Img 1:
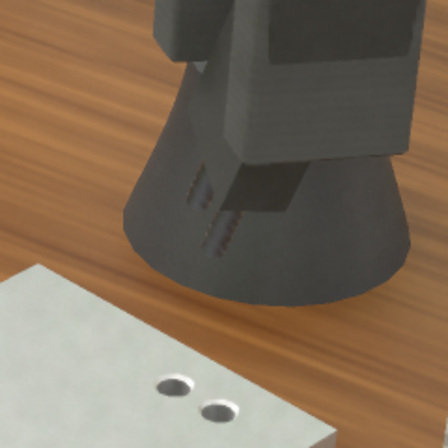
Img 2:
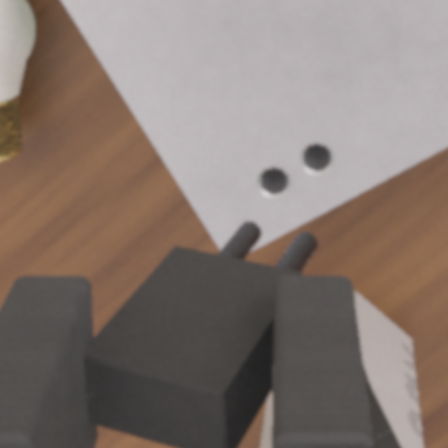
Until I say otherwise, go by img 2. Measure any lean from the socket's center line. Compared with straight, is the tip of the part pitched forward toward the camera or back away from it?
The tip is pitched forward toward the camera.

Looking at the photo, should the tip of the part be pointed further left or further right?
It should be pointed further left.

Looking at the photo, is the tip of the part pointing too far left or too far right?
It's pointing too far right.

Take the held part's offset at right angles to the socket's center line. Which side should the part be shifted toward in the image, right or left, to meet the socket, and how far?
Right, 0.9 mm

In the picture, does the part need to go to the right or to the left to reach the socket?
It needs to go to the right.

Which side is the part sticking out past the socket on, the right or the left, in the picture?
left

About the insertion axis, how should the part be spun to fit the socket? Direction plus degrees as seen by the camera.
CCW 31°

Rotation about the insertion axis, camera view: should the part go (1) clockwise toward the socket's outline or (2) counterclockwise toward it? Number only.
2

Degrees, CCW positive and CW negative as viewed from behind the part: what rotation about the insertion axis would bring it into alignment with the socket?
31°

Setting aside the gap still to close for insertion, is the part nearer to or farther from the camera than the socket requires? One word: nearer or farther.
nearer
